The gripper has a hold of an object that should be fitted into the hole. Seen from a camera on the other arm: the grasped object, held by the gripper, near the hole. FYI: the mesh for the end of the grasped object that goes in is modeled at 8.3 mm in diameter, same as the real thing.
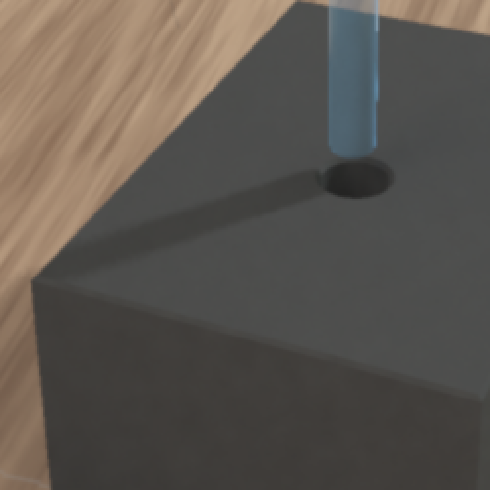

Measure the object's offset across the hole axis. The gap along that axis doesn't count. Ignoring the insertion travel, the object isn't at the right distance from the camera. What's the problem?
It's too far from the camera.
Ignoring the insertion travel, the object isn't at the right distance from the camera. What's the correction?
Bring it closer to the camera.
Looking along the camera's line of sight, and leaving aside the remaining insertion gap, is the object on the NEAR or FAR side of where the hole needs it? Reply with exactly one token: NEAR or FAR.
FAR
